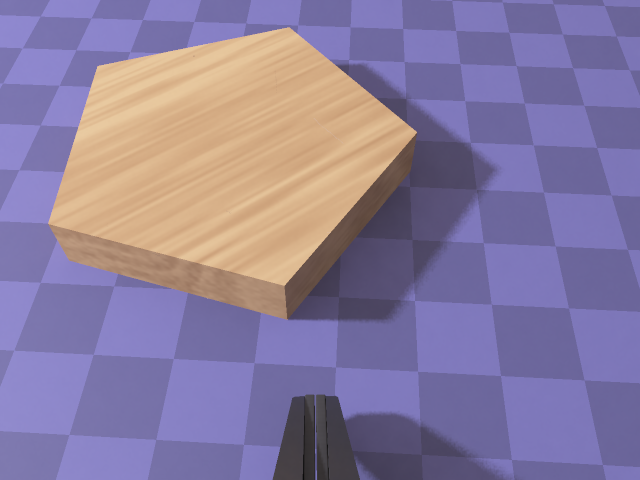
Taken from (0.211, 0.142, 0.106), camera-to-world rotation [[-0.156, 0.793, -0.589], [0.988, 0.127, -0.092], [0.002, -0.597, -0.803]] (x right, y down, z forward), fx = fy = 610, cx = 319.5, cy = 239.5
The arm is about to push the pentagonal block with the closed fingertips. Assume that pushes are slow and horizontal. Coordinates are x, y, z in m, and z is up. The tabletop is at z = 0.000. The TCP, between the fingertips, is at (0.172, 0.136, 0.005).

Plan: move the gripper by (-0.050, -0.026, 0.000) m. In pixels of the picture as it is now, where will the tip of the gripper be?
(238, 175)

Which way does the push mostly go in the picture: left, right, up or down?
up

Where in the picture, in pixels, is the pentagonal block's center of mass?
(232, 154)

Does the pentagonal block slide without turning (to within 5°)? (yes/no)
yes

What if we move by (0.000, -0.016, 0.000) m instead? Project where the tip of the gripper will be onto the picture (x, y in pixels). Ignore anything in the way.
(225, 392)

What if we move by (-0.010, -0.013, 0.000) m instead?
(255, 346)

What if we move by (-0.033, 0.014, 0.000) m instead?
(408, 260)
